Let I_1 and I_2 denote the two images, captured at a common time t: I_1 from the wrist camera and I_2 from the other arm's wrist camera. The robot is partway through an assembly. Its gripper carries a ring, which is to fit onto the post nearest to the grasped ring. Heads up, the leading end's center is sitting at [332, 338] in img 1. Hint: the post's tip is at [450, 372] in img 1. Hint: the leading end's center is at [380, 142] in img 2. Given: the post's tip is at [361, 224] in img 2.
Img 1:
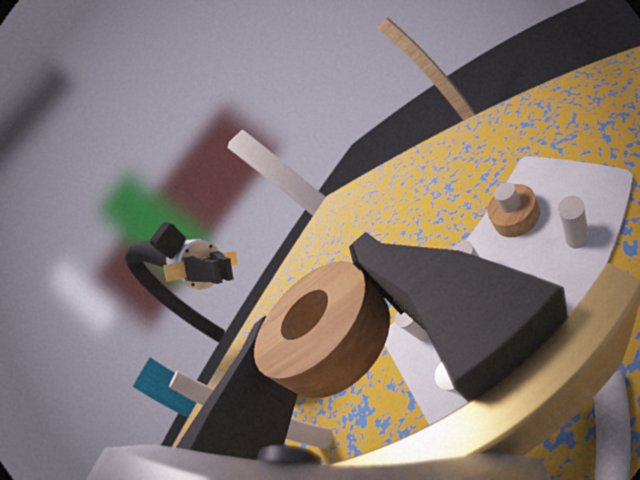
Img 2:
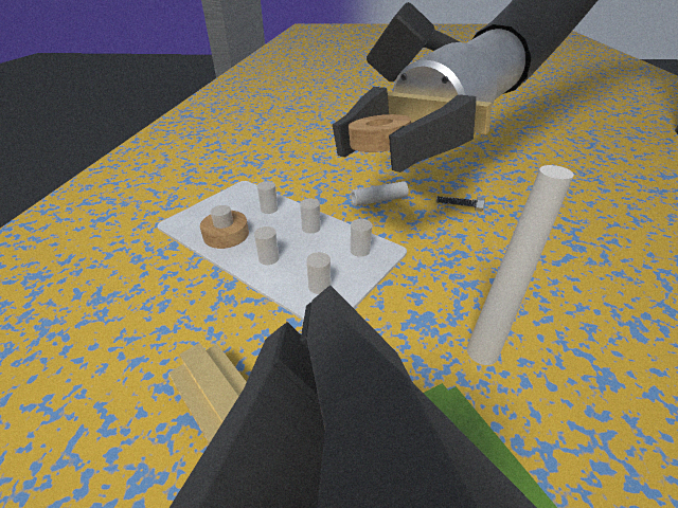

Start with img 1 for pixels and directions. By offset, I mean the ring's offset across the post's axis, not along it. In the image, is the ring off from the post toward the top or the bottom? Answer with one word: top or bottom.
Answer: bottom
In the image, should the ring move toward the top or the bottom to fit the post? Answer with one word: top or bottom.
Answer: top
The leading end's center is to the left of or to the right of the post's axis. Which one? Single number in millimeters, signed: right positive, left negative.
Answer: -9.6
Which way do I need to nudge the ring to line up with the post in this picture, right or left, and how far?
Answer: Right, 9.6 mm
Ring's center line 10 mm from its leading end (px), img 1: [311, 321]
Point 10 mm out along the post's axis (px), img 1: [442, 367]
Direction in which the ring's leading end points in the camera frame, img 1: [0.62, 0.70, 0.35]
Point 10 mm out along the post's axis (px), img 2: [361, 214]
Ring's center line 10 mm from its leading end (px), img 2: [379, 128]
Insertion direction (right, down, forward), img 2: [0.02, 0.78, 0.63]
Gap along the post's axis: 71.6 mm
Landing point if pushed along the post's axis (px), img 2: [373, 227]
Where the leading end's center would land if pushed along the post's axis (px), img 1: [437, 390]
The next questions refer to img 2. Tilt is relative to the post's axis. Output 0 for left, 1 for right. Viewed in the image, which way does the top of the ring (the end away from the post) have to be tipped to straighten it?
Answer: 1
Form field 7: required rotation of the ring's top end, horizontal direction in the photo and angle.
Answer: Right, 8°
